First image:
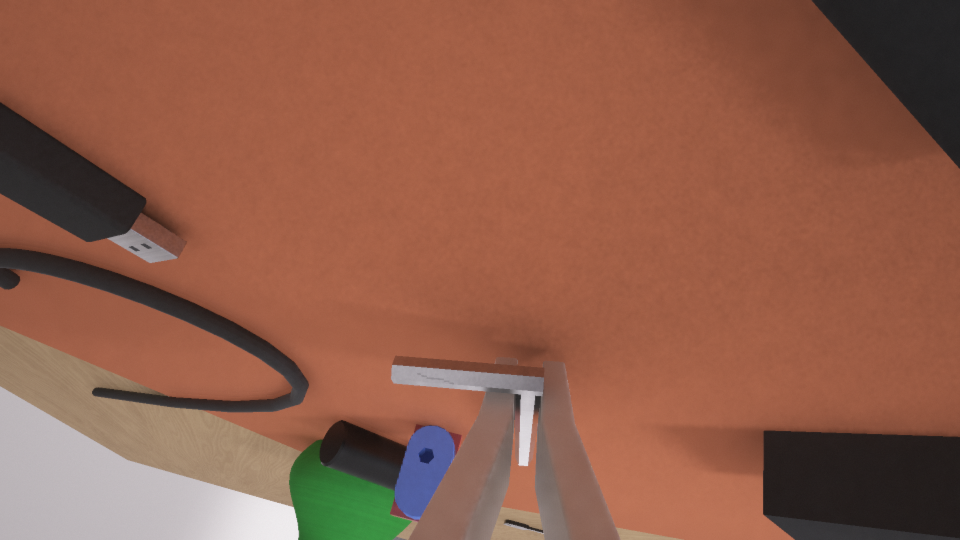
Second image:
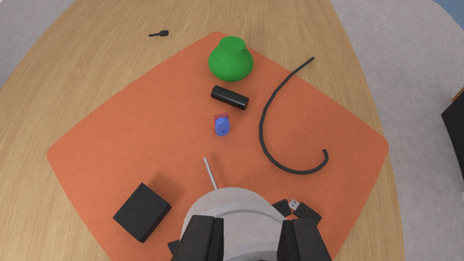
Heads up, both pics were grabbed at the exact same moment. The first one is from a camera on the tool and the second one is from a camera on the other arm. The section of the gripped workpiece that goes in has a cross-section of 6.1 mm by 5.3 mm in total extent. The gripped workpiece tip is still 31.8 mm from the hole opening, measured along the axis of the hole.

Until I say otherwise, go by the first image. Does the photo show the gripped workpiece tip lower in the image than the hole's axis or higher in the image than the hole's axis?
lower

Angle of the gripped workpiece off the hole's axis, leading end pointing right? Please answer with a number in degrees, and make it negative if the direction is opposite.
3

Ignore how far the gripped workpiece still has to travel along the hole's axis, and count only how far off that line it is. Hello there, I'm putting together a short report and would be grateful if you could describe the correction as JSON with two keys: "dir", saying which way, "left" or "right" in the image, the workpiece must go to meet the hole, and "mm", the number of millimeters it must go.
{"dir": "left", "mm": 36}

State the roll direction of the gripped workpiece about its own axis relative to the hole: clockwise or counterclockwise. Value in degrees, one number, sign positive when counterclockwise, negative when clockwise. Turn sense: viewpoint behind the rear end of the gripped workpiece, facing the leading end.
8

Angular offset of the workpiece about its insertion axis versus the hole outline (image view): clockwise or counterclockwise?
counterclockwise

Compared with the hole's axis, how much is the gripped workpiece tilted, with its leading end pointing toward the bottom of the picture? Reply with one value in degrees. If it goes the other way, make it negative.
0
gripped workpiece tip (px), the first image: (523, 457)
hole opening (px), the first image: (426, 455)
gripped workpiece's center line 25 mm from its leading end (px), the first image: (524, 441)
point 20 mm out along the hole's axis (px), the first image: (421, 444)
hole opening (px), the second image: (223, 131)
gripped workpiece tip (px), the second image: (204, 158)
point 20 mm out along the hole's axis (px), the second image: (228, 143)
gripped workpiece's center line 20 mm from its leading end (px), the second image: (209, 171)
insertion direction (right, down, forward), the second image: [-0.32, -0.81, 0.49]
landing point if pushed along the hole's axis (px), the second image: (198, 138)
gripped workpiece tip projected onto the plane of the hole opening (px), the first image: (518, 473)
